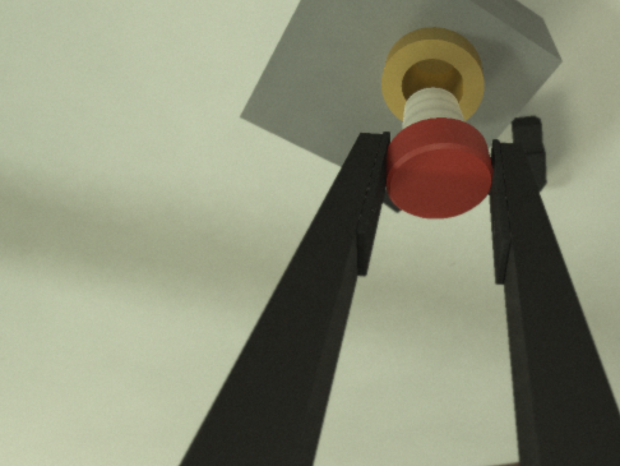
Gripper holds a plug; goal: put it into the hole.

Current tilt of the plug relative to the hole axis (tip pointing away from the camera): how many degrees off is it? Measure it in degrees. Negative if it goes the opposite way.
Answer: -7

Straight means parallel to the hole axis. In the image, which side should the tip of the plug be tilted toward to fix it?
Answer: Right

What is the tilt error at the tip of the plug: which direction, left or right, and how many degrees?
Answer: Left, 7°

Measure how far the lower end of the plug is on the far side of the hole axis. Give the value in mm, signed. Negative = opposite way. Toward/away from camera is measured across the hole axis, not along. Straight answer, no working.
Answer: +1.1
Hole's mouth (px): [432, 87]
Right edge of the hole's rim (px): [464, 89]
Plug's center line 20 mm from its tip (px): [437, 154]
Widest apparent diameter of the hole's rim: 63 px
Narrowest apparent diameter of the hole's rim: 55 px
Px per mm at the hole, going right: 3.0
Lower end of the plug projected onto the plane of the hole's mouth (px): [432, 90]
